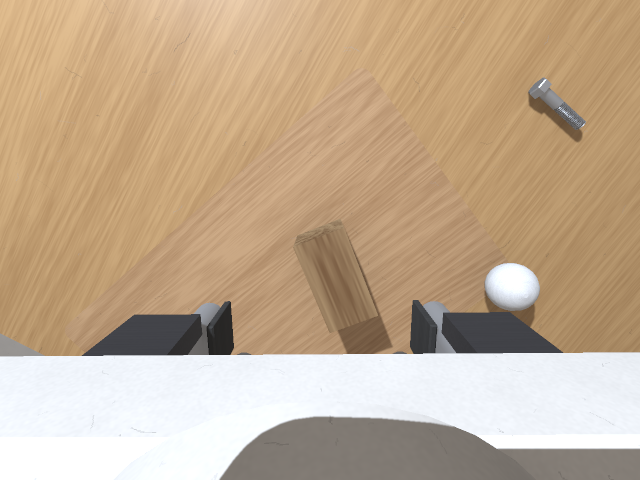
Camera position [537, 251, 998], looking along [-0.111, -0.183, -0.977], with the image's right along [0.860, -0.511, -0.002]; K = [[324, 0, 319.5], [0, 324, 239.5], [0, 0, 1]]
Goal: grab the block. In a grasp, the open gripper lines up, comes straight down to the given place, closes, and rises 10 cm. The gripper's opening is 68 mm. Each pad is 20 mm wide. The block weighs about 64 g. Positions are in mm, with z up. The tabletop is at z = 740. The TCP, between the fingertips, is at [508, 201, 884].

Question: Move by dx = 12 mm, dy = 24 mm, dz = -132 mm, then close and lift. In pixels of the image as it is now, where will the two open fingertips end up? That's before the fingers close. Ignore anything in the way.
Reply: [273, 211] and [362, 210]

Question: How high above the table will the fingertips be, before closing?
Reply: 12 mm

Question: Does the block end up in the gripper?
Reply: No.

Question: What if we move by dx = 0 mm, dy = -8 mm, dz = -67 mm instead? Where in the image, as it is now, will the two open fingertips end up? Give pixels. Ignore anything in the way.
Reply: [270, 282] and [386, 281]

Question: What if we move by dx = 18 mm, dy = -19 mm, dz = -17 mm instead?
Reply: [301, 321] and [456, 320]

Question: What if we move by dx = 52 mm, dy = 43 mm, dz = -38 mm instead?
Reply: [297, 157] and [447, 156]

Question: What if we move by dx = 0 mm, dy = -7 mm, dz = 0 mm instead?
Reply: [243, 339] and [419, 338]

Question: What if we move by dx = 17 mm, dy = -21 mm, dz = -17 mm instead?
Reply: [301, 325] and [456, 324]

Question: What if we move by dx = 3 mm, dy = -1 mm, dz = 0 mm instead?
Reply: [240, 322] and [419, 320]

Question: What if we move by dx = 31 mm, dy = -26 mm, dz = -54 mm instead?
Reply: [332, 289] and [456, 288]

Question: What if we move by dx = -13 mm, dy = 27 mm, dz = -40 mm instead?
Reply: [202, 255] and [340, 254]
